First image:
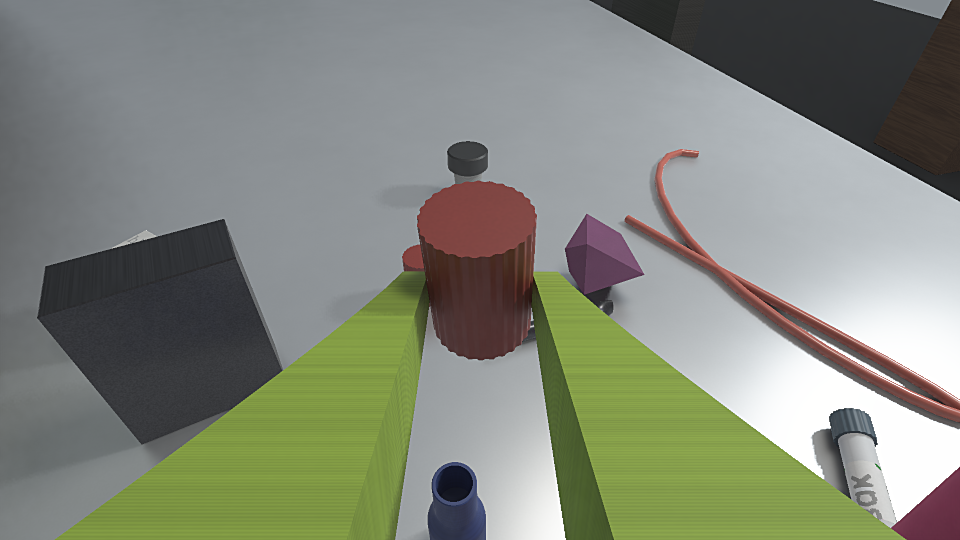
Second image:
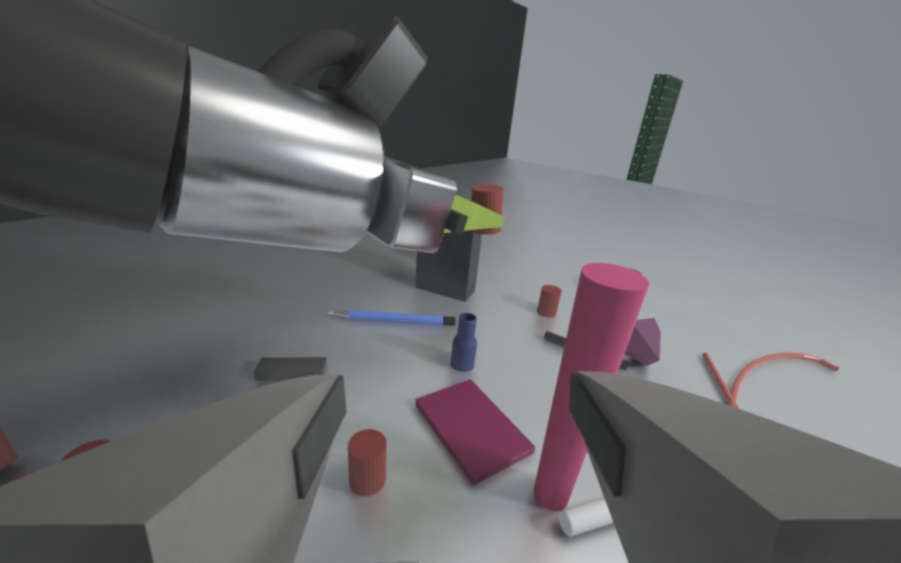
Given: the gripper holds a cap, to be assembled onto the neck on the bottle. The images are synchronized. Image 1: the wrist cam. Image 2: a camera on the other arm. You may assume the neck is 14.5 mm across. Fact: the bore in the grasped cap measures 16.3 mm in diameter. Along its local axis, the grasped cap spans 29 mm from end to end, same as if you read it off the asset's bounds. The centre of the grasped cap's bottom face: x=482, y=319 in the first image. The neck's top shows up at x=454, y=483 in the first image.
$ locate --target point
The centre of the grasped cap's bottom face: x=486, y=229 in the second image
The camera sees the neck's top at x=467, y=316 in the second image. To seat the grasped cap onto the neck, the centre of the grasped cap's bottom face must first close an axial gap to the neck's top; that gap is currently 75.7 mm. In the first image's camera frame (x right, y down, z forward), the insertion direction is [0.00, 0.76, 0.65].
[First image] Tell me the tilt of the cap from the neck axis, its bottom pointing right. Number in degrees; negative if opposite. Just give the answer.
+2.2

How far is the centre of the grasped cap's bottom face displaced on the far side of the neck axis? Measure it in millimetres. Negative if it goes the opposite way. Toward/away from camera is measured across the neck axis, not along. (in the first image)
-1.2

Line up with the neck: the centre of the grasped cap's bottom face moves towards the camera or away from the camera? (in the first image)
Away

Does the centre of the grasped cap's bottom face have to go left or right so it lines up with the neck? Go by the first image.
Left

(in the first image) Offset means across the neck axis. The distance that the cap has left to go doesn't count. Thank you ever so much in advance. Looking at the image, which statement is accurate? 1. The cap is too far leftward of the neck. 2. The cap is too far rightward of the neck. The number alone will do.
2

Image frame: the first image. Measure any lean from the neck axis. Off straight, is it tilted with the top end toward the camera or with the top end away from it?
Top toward
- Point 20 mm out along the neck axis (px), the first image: x=451, y=450
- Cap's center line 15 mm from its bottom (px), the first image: x=479, y=271
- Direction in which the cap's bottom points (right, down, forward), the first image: [0.04, 0.71, 0.71]
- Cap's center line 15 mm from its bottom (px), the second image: x=486, y=208
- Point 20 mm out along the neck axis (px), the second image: x=470, y=294
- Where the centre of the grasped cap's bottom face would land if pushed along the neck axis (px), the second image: x=474, y=322
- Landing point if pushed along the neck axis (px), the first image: x=481, y=485

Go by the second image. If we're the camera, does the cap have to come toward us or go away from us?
away from us

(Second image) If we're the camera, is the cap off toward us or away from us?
toward us
